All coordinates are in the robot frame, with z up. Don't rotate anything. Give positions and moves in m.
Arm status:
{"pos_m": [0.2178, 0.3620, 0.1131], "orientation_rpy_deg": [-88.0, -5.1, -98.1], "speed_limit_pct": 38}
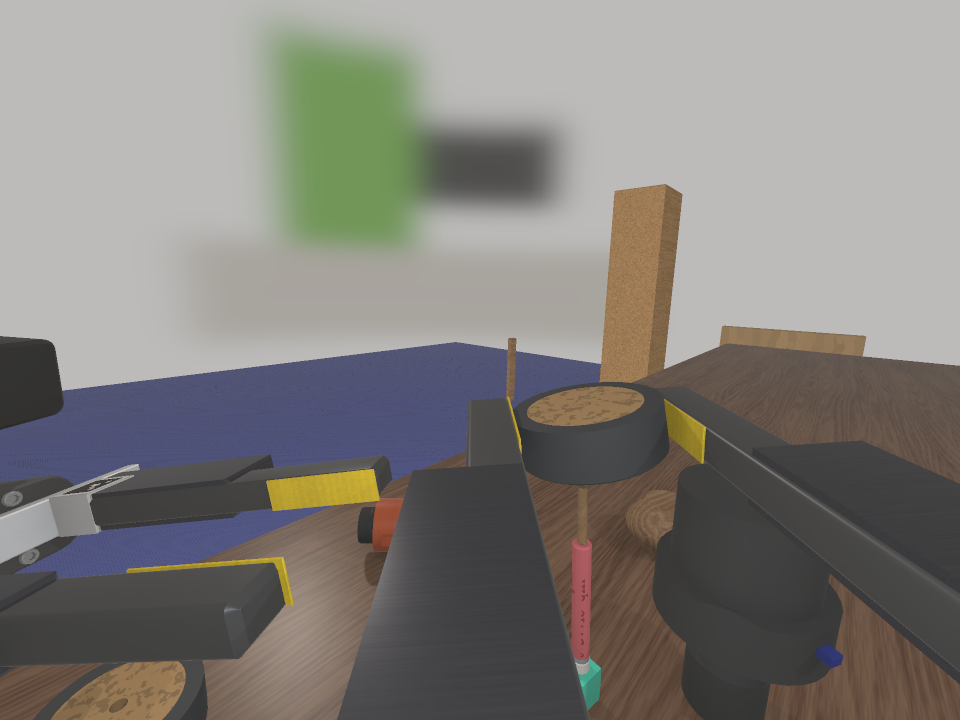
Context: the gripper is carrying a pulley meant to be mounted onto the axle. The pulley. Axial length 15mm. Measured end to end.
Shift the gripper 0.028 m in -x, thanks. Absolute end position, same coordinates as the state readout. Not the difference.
[0.1898, 0.3620, 0.1131]
